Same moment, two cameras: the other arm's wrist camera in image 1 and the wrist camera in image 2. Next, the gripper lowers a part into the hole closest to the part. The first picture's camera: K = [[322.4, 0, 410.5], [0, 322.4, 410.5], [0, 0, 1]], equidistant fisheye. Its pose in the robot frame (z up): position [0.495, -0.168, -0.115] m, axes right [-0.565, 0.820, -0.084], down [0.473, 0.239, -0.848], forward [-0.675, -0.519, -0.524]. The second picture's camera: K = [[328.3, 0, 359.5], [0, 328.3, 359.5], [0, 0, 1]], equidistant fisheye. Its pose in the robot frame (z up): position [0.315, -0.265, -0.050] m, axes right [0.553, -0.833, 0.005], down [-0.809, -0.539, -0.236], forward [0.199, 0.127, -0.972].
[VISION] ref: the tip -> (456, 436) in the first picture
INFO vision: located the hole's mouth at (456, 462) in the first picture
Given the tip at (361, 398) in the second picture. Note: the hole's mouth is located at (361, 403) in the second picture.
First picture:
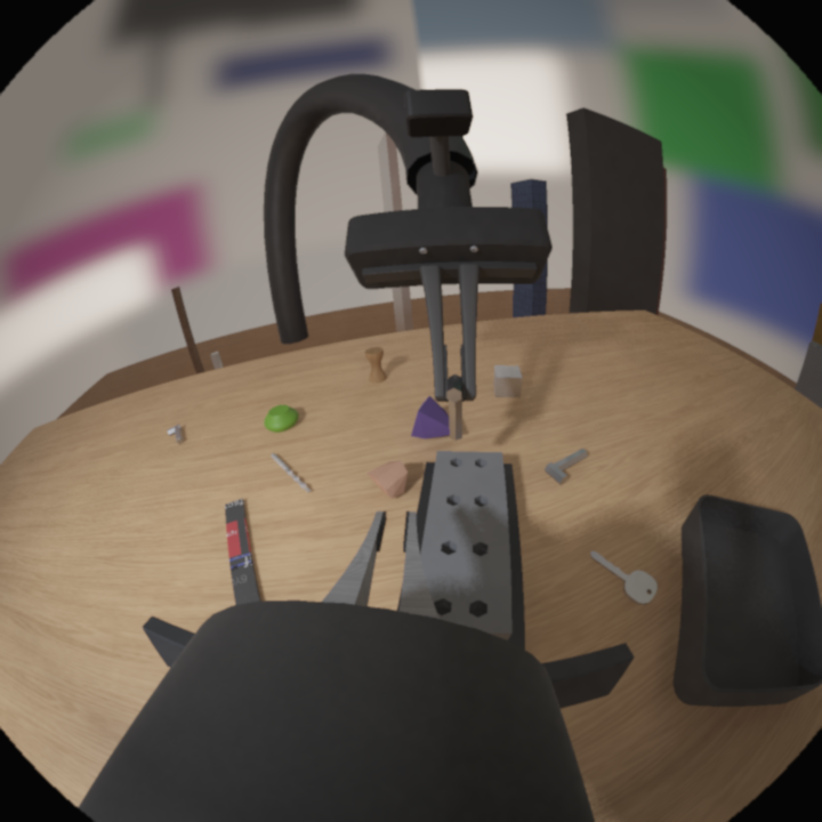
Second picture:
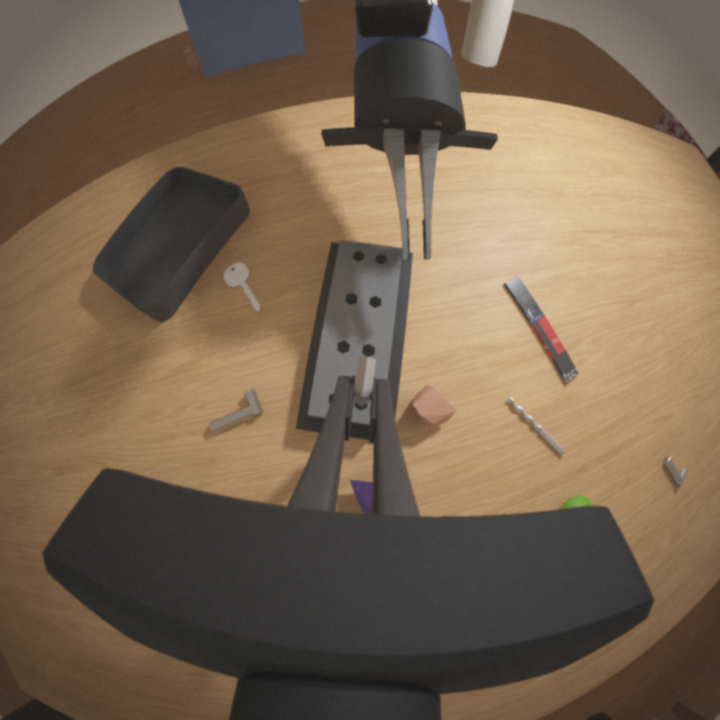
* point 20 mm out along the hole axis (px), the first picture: (456, 441)
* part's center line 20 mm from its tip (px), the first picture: (455, 412)
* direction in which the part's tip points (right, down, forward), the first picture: [0.09, 0.85, 0.53]
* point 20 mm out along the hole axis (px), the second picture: (361, 399)
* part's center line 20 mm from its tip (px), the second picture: (362, 393)
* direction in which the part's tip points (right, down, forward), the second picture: [-0.01, 0.24, 0.97]
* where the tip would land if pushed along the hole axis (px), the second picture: (361, 402)
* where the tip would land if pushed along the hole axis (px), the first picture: (456, 463)
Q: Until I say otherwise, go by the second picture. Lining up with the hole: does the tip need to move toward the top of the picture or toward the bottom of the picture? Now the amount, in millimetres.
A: 0.6 mm down
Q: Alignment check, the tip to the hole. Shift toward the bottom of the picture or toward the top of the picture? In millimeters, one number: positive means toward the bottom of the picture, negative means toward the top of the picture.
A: 0.6
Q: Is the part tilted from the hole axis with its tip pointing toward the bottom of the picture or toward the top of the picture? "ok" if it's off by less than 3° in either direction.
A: ok
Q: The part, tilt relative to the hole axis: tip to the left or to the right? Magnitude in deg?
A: 0°
